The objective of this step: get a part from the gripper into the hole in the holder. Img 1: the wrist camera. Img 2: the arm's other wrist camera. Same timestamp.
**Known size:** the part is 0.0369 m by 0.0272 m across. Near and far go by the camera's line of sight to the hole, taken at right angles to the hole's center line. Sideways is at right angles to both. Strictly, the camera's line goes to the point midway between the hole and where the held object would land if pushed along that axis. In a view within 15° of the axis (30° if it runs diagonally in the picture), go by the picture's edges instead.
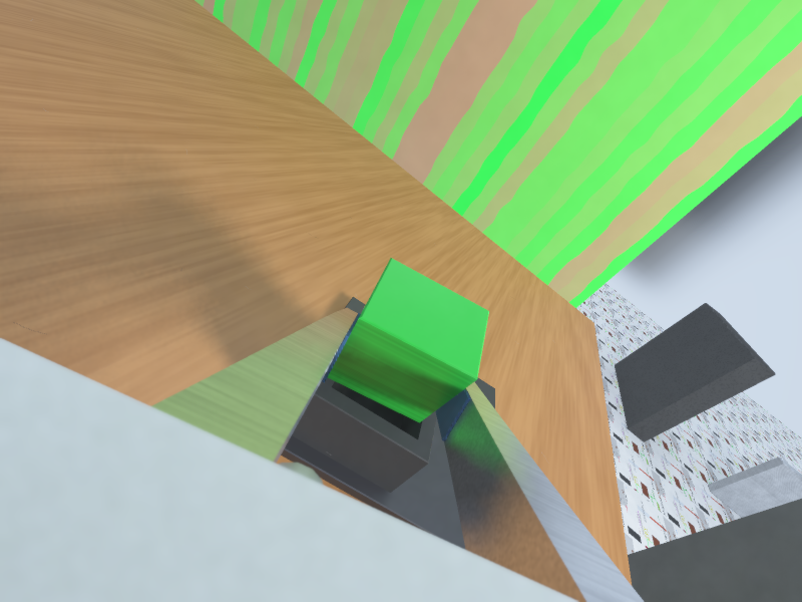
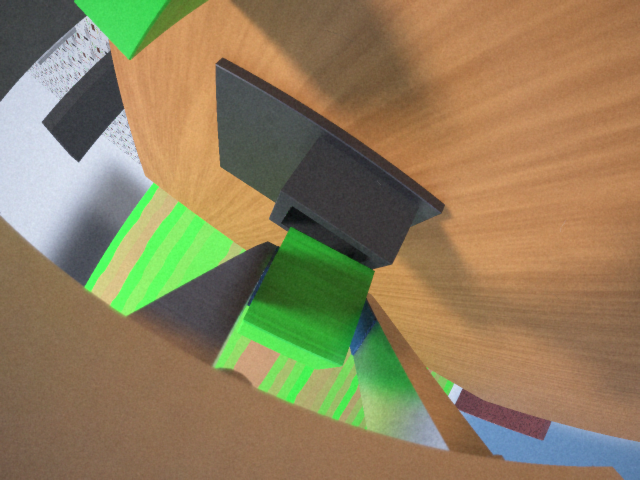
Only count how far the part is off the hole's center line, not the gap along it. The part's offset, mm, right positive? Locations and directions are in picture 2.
4.5 mm
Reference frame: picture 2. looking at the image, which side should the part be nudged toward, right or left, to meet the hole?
left
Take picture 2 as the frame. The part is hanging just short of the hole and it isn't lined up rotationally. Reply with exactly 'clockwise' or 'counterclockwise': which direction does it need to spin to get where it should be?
clockwise
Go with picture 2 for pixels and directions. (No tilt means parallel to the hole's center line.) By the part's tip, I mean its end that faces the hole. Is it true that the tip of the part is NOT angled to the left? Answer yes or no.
no
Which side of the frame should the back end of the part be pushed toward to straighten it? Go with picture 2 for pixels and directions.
Left
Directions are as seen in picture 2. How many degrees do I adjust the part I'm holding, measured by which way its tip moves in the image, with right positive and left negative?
6°
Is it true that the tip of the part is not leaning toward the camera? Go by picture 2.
Yes
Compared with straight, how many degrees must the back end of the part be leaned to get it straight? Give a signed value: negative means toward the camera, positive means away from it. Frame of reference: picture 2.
+14°
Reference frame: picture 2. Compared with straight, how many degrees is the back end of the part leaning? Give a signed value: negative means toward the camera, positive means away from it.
-14°
